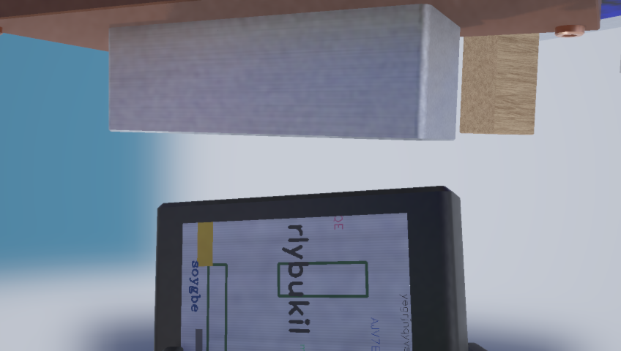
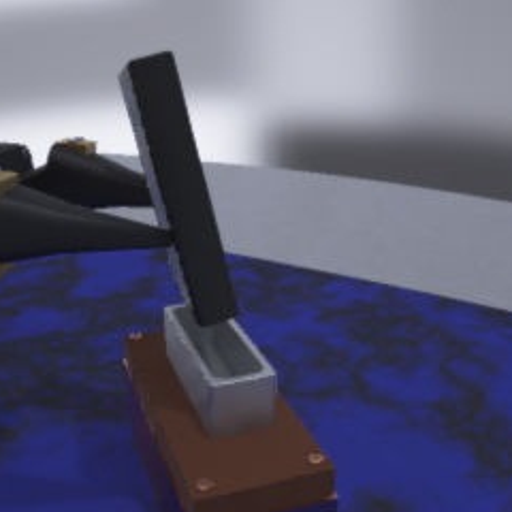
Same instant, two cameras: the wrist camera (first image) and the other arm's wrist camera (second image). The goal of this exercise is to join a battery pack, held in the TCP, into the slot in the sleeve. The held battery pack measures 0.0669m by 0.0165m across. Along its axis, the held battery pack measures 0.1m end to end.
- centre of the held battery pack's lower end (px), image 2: (204, 299)
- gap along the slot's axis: 13.6 mm
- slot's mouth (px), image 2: (213, 336)
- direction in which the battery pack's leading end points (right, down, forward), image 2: [0.23, 0.90, 0.37]
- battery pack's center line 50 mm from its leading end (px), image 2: (173, 184)
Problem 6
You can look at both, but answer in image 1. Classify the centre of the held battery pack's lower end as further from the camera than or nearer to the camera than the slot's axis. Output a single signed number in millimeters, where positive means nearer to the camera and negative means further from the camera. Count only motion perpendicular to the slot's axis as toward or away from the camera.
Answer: 4.8
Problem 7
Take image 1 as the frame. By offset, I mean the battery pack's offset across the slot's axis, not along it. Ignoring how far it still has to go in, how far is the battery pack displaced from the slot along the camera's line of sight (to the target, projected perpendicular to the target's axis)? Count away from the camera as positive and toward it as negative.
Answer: -4.8 mm
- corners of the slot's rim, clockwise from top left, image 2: (170, 308), (213, 301), (267, 371), (215, 380)
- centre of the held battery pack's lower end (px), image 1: (301, 198)
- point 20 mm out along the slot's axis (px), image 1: (272, 223)
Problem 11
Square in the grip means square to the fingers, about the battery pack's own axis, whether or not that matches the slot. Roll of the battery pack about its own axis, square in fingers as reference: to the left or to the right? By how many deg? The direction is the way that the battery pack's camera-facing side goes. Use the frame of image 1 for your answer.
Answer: left, 21°
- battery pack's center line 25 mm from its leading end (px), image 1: (303, 314)
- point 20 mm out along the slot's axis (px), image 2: (212, 292)
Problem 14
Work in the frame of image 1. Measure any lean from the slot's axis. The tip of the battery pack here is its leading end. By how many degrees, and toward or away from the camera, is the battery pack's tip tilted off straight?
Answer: 13 degrees, away from the camera.
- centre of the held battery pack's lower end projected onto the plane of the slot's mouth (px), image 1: (303, 136)
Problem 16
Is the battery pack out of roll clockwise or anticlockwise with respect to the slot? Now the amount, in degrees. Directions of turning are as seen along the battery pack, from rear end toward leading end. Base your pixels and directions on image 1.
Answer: clockwise, 5°
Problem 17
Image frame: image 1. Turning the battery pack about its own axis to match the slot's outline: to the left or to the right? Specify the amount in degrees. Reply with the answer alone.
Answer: left, 5°
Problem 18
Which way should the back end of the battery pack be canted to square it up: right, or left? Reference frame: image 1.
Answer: It should be canted left.
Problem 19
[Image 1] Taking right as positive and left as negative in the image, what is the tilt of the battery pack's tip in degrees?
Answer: -2°
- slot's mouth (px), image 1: (274, 135)
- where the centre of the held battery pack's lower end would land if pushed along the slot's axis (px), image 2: (206, 329)
